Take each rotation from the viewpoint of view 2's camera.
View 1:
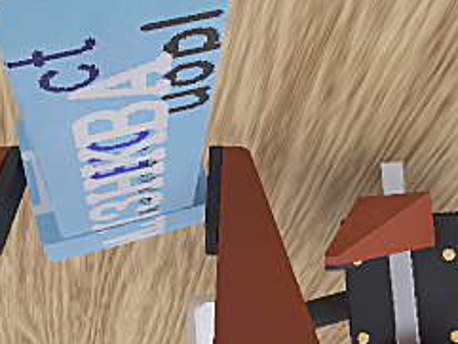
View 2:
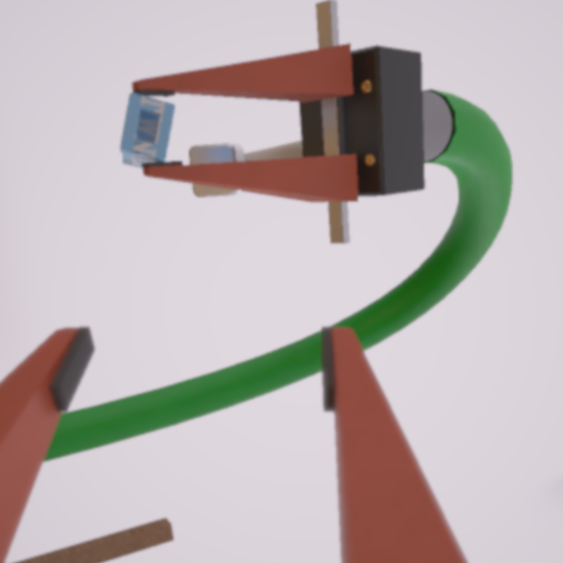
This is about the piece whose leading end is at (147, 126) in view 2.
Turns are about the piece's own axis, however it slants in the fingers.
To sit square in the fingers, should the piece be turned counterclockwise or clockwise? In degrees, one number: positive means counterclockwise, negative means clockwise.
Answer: 17
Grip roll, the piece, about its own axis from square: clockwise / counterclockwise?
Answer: Clockwise
